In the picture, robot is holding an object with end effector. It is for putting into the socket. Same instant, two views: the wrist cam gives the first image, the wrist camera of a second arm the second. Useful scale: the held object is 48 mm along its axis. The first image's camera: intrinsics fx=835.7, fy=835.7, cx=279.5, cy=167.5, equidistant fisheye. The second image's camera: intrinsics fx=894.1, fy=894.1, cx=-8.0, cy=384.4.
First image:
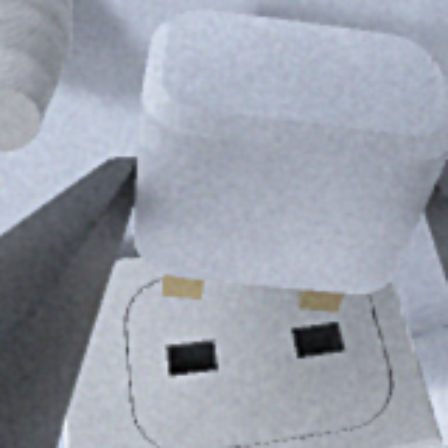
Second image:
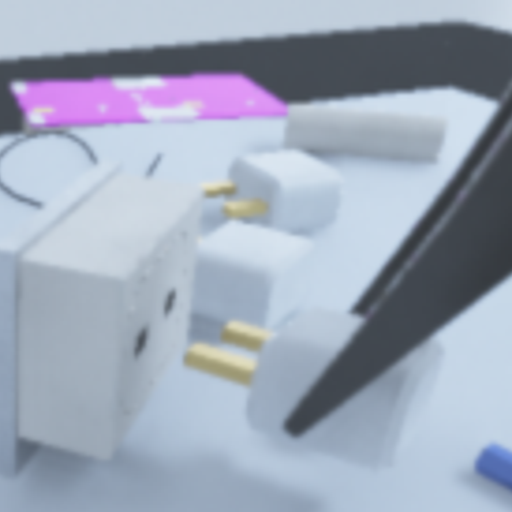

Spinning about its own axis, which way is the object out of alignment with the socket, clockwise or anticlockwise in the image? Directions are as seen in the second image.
It's out clockwise.
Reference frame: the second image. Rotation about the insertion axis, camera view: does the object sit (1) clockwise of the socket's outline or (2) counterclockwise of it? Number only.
1
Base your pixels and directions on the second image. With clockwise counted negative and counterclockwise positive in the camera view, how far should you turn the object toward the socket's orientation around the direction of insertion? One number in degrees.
+9.9°
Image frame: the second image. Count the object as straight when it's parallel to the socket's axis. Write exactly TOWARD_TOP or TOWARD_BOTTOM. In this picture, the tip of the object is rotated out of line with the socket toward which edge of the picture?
TOWARD_TOP
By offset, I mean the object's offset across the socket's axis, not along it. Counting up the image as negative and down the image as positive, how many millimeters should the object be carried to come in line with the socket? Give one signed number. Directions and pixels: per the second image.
-2.2 mm
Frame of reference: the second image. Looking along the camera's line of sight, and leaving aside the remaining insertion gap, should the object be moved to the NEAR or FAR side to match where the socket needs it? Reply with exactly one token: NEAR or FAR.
NEAR
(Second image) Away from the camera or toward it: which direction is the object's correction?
Toward the camera.
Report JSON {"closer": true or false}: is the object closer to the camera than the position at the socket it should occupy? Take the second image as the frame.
{"closer": false}
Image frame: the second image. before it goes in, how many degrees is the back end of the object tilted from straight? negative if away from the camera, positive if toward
+7.9°
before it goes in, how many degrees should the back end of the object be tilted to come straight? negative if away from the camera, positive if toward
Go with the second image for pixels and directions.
-7.9°
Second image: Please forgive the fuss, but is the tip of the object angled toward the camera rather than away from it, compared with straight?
No
